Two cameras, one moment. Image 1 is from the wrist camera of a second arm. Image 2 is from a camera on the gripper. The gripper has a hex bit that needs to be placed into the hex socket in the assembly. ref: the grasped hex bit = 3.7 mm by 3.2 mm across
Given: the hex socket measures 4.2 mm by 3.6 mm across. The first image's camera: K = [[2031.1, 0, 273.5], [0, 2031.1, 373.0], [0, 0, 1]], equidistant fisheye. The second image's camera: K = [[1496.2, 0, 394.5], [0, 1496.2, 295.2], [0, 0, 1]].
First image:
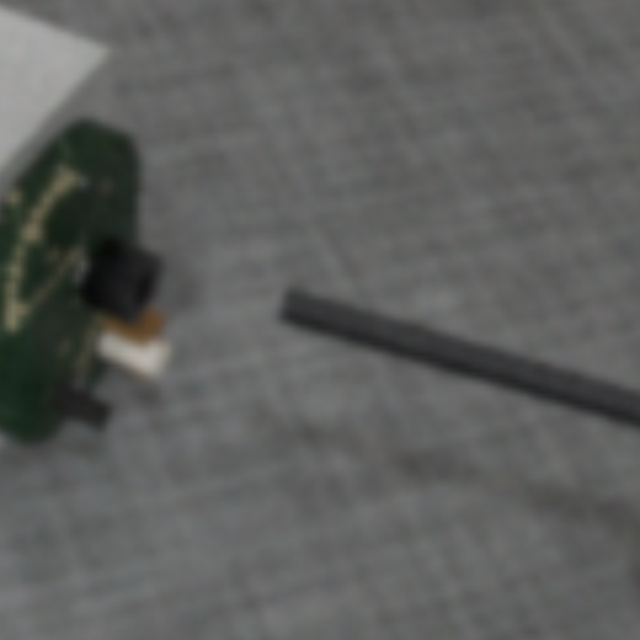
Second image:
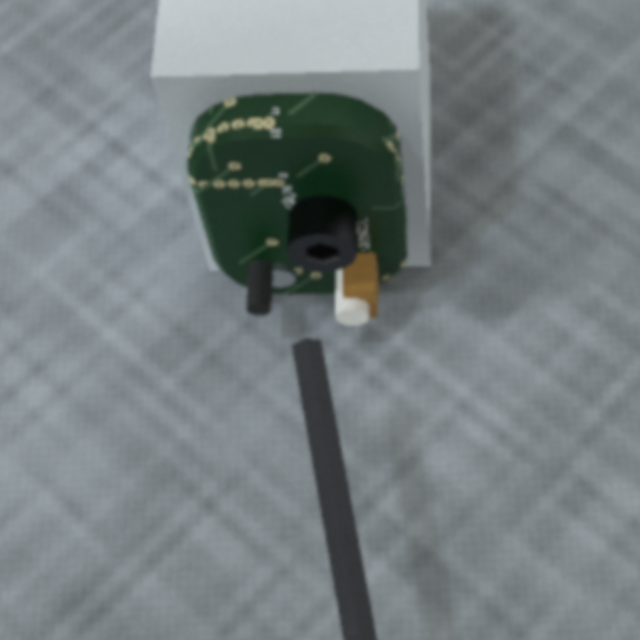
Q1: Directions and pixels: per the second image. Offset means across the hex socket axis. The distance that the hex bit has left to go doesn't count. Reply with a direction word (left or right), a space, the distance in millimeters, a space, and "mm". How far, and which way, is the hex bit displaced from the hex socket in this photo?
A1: left 1 mm
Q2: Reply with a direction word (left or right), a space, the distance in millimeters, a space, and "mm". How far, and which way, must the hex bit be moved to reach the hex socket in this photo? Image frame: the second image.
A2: right 1 mm
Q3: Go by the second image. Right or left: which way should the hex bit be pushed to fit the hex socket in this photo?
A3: It should be pushed to the right.
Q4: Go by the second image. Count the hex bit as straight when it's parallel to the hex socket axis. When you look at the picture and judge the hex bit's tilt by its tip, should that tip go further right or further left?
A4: The tip should go further right.
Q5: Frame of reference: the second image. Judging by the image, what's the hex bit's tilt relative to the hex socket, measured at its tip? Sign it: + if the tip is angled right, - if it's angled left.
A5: -11°
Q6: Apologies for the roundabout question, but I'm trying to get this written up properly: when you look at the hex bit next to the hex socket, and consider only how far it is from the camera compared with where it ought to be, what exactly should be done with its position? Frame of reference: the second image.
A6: Move it farther from the camera
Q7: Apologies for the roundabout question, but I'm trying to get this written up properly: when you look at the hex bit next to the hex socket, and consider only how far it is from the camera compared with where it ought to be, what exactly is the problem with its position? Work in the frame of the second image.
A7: It's too close to the camera
